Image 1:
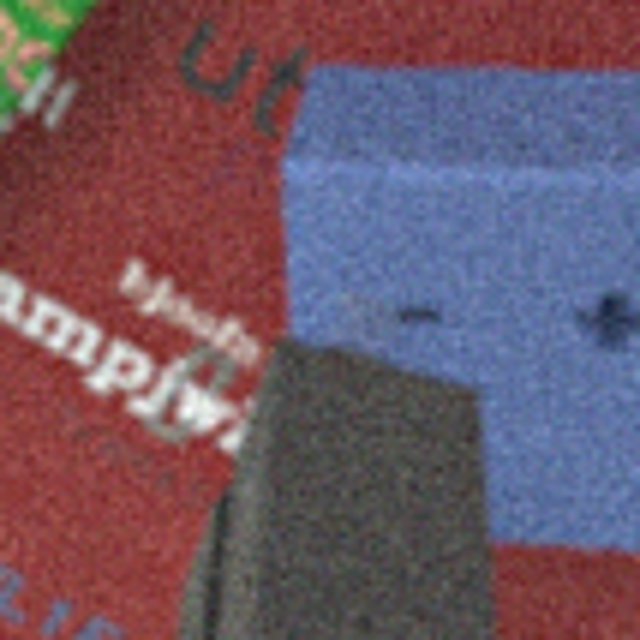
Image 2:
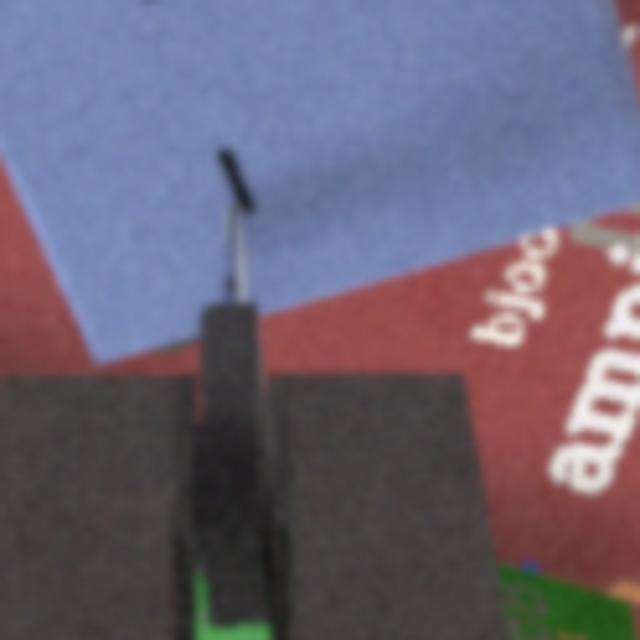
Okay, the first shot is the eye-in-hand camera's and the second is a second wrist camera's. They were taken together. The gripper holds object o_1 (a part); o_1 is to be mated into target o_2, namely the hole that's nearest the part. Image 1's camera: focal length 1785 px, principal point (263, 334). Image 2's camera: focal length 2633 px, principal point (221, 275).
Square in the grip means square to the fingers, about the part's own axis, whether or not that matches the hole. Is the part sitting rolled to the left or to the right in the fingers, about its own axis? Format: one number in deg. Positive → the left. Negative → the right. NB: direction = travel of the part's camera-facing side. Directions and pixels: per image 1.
5
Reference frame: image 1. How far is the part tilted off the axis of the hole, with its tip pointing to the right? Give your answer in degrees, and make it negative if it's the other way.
4
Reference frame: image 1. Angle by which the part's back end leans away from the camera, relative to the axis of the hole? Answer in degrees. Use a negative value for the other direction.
0
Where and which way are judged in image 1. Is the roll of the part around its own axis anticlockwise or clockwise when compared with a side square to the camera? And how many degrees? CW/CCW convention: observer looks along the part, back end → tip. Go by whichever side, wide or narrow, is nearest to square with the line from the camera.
Can't tell exactly from this view: somewhere between 11° clockwise and 18° anticlockwise. A closer look or another angle would help.
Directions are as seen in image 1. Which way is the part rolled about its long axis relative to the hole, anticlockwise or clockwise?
clockwise
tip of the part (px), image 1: (373, 301)
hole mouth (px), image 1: (412, 314)
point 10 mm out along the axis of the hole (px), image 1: (403, 370)
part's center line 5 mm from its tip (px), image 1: (364, 327)
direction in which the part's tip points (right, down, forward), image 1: [0.22, -0.54, 0.81]
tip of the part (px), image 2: (235, 231)
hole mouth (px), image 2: (236, 181)
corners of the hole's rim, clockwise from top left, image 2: (213, 150), (231, 145), (258, 211), (241, 216)
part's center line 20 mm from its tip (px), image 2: (234, 396)
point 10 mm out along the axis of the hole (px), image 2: (234, 251)
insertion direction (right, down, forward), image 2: [0.02, -0.54, 0.84]
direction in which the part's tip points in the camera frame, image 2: [0.01, -0.60, 0.80]
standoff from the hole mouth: 0 mm
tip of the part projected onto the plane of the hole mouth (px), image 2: (235, 229)
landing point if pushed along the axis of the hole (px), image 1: (373, 300)
